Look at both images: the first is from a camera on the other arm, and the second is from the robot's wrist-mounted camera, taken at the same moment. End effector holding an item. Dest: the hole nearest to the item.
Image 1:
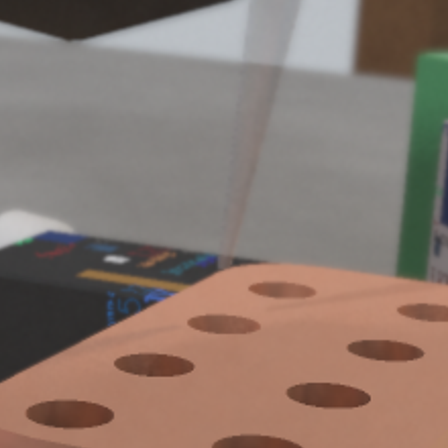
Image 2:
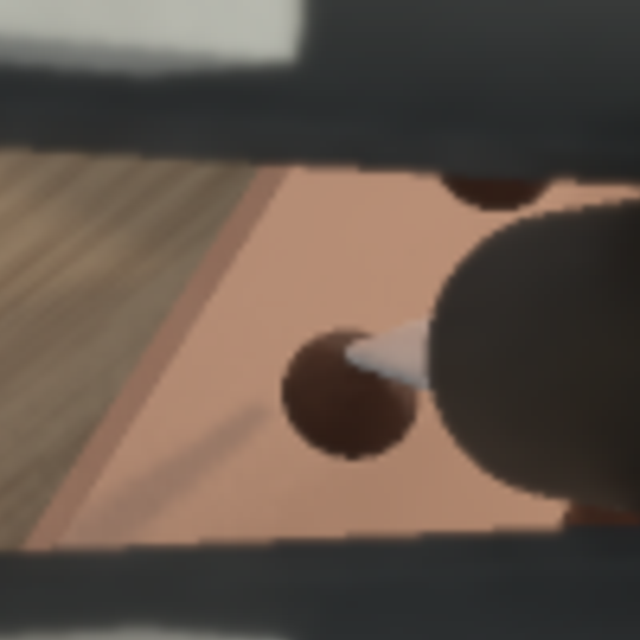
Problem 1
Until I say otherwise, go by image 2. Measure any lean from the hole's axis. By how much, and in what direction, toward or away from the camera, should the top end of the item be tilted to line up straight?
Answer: 17.7° away from the camera

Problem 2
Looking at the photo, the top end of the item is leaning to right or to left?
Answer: right

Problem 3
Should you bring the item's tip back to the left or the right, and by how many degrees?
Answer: The right, 10.2°
